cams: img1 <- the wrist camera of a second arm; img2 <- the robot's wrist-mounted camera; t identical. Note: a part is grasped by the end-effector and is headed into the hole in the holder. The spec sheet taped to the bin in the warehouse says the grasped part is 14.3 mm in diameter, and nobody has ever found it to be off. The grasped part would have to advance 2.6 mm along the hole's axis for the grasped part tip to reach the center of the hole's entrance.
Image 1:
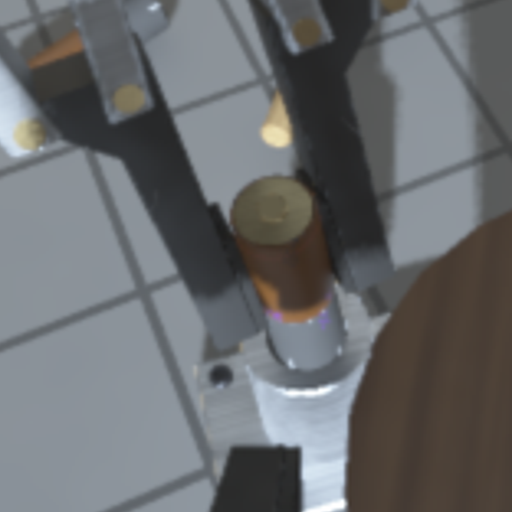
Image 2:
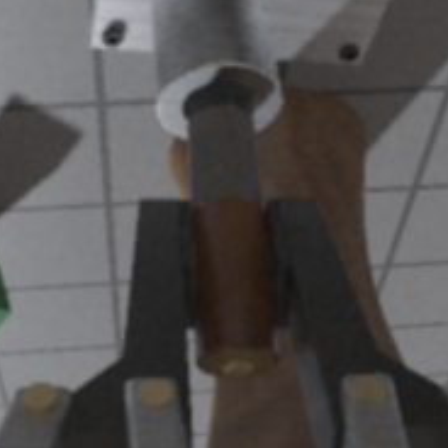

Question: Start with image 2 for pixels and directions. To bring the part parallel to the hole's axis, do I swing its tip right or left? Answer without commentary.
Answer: Left
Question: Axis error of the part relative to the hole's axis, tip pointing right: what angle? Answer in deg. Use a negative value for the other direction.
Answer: 3
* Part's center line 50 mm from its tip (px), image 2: (237,364)
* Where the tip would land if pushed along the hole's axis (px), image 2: (219,113)
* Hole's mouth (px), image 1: (306,333)
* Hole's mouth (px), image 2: (219,106)
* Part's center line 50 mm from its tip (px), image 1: (272,210)
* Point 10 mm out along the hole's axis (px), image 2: (225,144)
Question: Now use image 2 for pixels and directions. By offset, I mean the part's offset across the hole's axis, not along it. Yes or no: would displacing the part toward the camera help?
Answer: Yes
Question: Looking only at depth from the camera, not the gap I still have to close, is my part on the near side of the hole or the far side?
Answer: It's on the far side.
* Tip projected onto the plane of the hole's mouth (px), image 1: (311,343)
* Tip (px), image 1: (310,337)
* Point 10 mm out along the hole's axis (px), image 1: (301,309)
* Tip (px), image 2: (220,123)
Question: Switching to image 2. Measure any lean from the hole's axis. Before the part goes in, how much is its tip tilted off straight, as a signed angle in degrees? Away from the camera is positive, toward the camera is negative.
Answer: -2°
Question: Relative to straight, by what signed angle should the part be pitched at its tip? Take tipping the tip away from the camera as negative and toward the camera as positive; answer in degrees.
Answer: -2°
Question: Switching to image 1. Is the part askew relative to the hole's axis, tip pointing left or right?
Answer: Right
